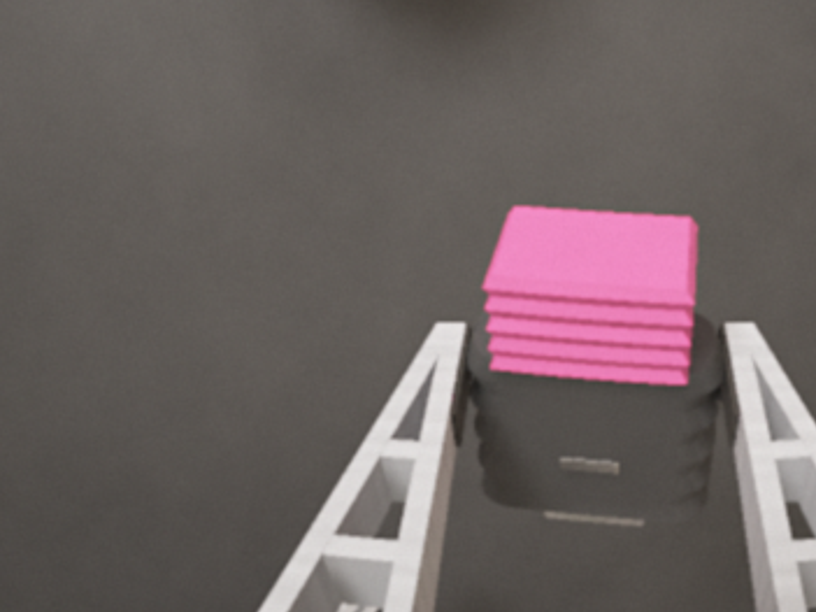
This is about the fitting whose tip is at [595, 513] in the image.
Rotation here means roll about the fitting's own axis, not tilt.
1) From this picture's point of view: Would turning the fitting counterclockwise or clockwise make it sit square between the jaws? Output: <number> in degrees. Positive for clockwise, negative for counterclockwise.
-7
